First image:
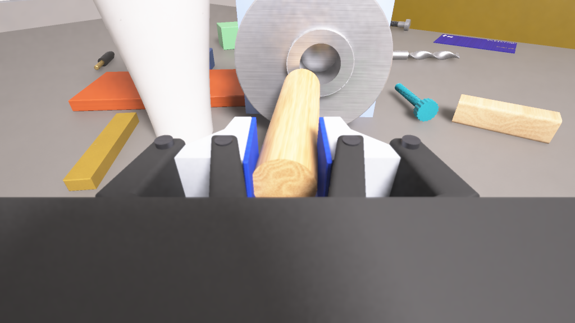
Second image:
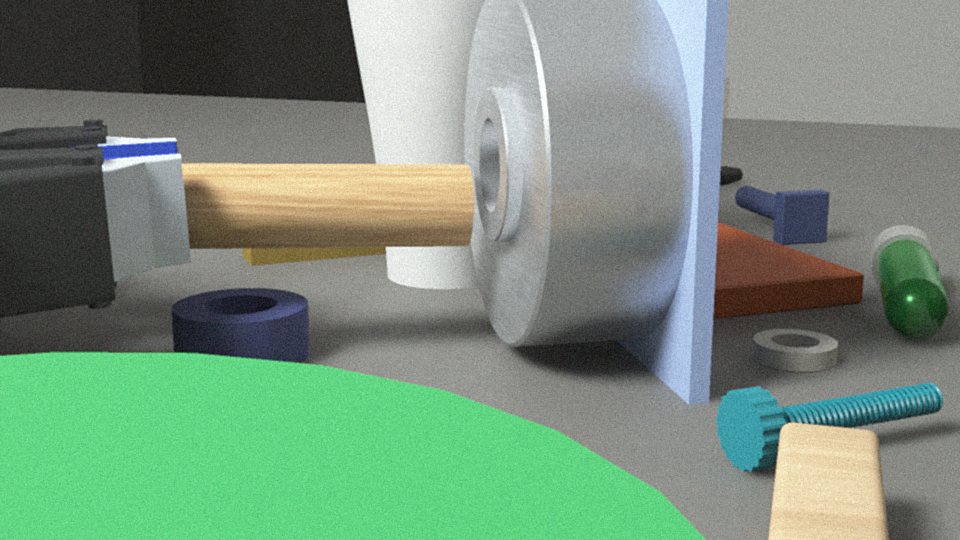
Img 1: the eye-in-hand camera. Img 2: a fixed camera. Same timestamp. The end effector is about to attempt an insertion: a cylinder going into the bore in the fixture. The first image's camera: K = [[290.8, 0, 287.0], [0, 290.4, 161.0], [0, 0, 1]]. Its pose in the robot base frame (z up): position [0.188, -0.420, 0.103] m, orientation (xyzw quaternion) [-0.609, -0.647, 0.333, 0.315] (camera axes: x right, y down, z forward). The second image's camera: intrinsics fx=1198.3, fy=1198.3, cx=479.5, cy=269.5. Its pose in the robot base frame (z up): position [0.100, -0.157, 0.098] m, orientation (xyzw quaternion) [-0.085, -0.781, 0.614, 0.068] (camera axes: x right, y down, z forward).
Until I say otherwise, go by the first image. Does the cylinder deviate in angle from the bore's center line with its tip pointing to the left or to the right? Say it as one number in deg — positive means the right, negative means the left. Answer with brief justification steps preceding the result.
Tip at [301, 87]
50 mm back along its center line: [293, 133]
If it were straight, that would be at [298, 136]
The difference has a component of 4.9 px to the left
At about 2.68 px/mm, that's 4.9 / 2.68 = 1.8 mm
Its tail end leans asin(1.8 / 50) = 2° that way, so its tip points to the right
Final answer: 2
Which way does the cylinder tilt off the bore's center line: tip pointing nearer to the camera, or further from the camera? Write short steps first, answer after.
Tip at [301, 87]
50 mm back along its center line: [293, 133]
If it were straight, that would be at [298, 136]
The difference has a component of 3.4 px nearer to the camera
At about 2.33 px/mm, that's 3.4 / 2.33 = 1.5 mm
Its tail end leans asin(1.5 / 50) = 2° that way, so its tip points further from the camera
Final answer: Further
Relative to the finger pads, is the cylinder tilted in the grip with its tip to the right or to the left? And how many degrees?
6° right
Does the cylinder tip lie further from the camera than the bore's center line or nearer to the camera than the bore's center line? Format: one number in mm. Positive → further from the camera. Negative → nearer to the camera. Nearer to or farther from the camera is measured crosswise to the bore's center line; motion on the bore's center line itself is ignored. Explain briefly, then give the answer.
The first image: tip at [301, 87], bore at [320, 64]
The second image: tip at [466, 205], bore at [489, 165]
Let g be the gap along the axis, d the offset away from the first image's camera, and s the offset to the right in the first image
s ≈ -9.4 mm
In the first image it looks 9.6 mm out along the axis: 0.29 g + 0.95 d + 0.1 s = 9.6
In the second image it looks 5.4 mm out along the axis: 0.98 g + 0.02 d - 0.22 s = 5.4
Solving: g = 3.2 mm, d = 10.1 mm
Final answer: 10.1
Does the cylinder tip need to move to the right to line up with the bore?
Yes
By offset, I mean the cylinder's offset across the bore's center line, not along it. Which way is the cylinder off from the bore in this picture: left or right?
left
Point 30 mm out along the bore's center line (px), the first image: [322, 87]
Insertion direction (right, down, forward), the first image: [0.06, -0.58, 0.81]
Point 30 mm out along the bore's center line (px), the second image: [353, 169]
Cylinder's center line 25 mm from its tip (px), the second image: [357, 205]
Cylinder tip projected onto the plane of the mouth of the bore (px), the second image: [480, 204]
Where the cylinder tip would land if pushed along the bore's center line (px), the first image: [301, 84]
